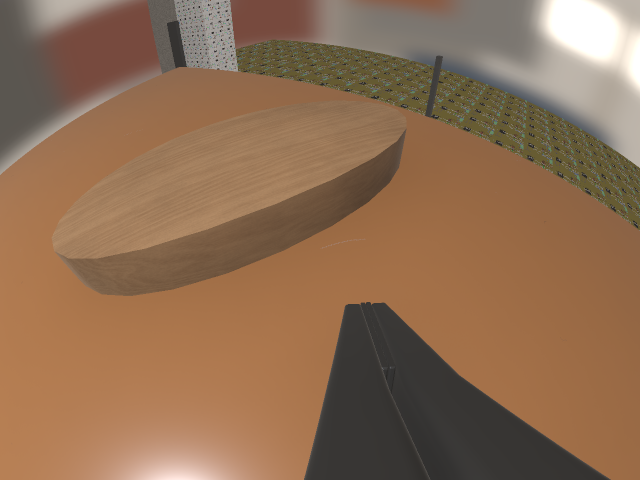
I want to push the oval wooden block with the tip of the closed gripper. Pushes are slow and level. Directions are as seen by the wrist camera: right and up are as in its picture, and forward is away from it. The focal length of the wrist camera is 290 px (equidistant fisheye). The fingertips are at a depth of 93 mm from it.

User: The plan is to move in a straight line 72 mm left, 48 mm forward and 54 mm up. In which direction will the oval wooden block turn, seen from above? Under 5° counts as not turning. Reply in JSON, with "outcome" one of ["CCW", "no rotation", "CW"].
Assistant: {"outcome": "CW"}

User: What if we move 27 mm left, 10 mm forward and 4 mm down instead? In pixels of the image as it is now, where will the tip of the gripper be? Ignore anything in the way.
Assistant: (286, 323)

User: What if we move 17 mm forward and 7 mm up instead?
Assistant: (358, 290)

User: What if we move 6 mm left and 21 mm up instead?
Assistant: (348, 256)

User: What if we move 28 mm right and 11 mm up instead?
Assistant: (443, 284)

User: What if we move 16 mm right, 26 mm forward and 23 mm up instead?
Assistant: (394, 248)

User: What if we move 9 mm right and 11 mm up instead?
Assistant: (392, 285)
